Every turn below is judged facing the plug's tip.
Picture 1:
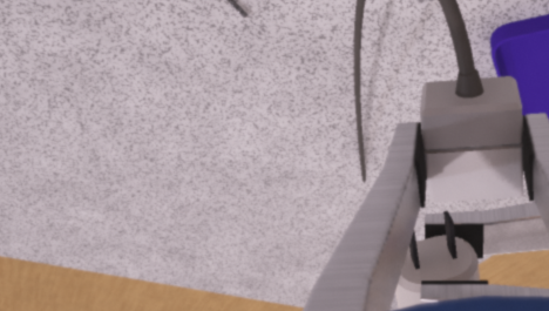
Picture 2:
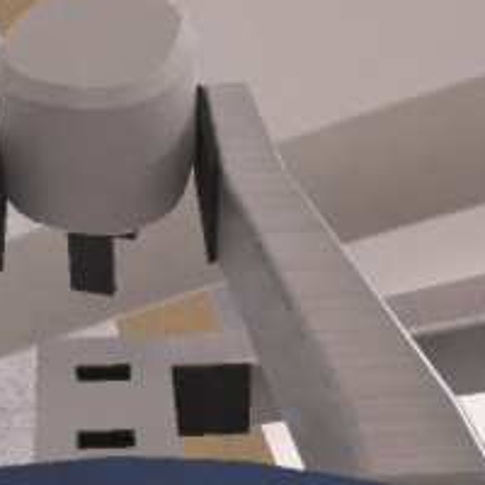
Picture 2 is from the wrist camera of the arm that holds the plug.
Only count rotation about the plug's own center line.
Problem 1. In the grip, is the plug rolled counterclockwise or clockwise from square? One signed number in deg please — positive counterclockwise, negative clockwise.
+17
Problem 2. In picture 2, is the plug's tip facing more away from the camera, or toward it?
Away
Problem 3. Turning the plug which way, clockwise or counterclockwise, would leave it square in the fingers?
Clockwise
